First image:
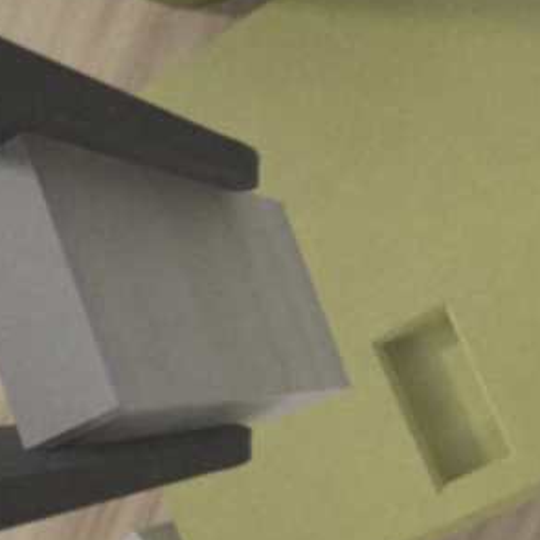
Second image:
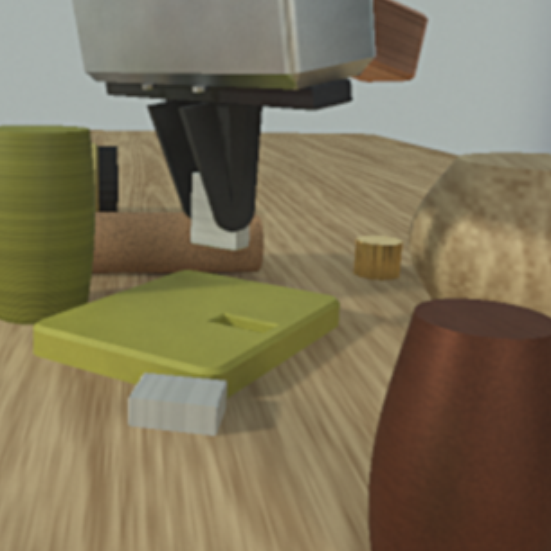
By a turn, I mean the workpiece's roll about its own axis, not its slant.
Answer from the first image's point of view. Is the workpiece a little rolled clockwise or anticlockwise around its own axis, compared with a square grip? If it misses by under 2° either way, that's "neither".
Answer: anticlockwise

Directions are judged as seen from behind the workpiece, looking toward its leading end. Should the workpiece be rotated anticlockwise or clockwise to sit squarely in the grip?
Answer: clockwise

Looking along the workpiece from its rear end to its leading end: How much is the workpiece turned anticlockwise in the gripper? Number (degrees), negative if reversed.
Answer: +25

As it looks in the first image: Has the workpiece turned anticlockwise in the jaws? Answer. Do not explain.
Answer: yes

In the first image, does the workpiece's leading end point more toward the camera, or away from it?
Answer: away
